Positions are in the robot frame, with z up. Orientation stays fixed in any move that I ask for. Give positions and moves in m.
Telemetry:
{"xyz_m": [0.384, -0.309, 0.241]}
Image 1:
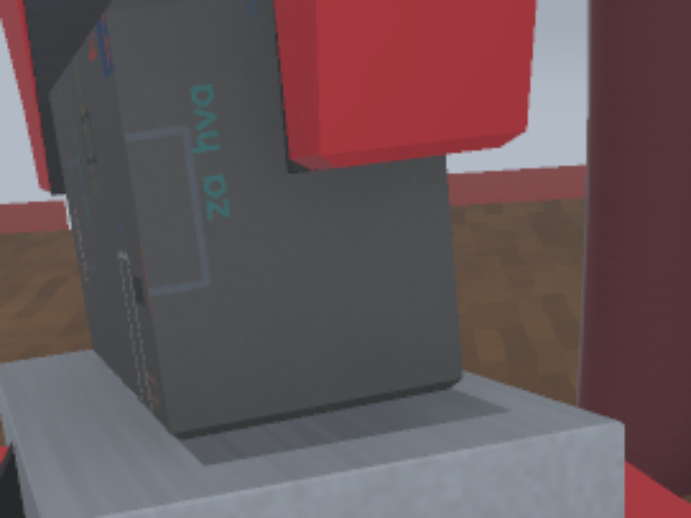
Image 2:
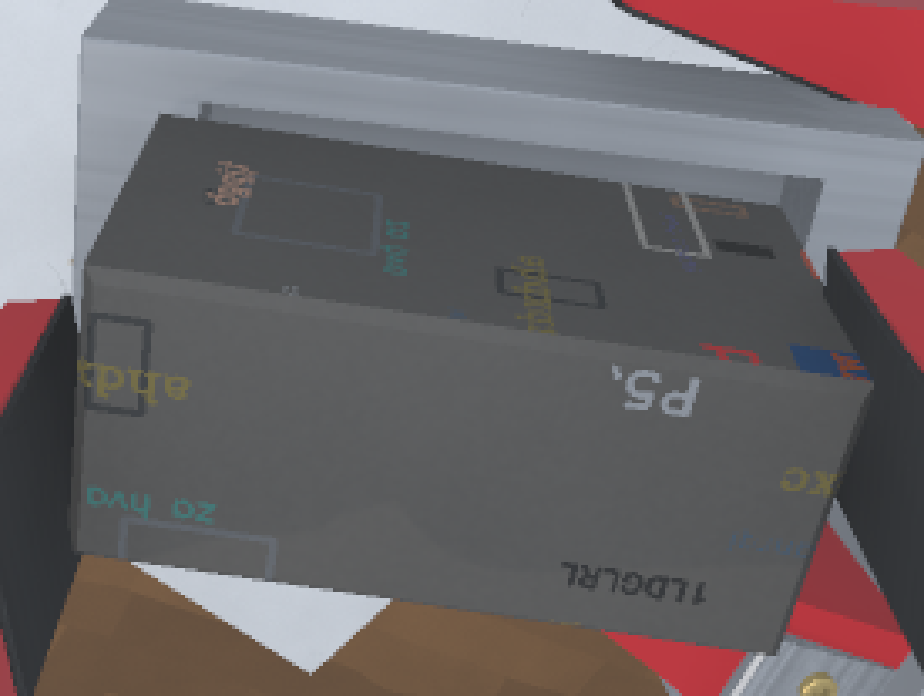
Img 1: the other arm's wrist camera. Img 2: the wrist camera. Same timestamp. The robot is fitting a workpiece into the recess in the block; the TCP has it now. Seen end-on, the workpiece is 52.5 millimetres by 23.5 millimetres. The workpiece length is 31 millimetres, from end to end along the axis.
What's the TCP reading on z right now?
0.241 m
